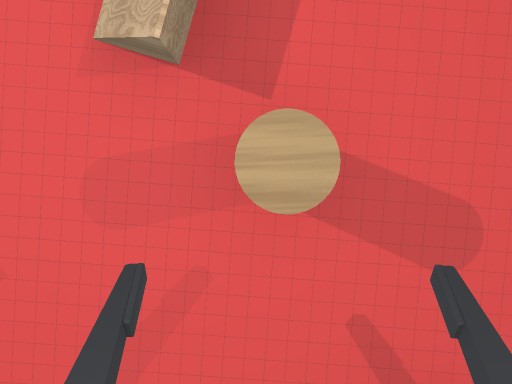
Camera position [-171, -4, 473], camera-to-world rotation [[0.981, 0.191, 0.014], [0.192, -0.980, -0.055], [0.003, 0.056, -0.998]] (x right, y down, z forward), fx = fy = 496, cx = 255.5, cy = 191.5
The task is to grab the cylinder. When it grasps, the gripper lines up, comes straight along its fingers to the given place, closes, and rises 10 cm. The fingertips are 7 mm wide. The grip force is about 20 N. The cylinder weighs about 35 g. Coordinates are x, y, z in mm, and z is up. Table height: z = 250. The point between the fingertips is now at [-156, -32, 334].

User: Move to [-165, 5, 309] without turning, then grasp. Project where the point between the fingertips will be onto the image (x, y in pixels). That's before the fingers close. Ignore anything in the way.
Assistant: [279, 141]

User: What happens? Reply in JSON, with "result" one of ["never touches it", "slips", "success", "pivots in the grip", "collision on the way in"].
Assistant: {"result": "success"}
